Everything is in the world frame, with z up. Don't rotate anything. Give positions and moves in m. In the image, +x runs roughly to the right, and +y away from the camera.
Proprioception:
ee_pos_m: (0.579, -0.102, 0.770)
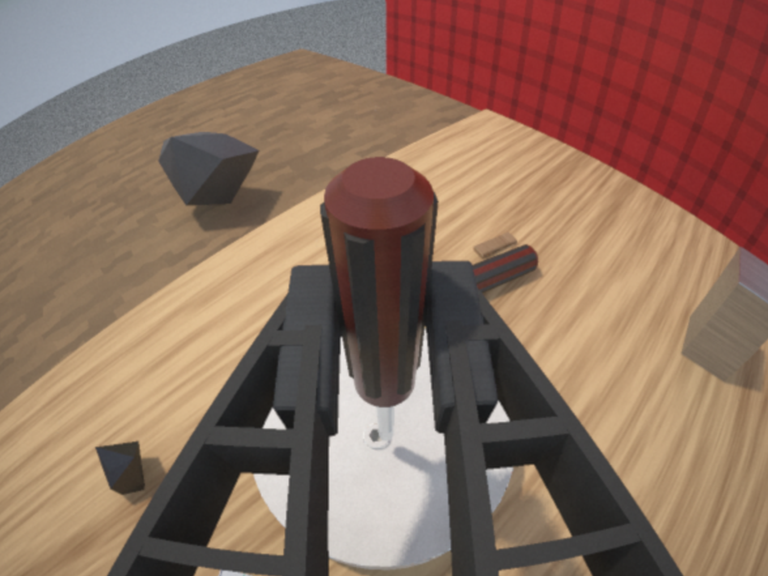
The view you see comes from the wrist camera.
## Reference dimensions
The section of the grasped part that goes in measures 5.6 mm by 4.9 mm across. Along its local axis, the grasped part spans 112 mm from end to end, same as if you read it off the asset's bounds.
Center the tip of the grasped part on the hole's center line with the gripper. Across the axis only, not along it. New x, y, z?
(0.576, -0.098, 0.770)
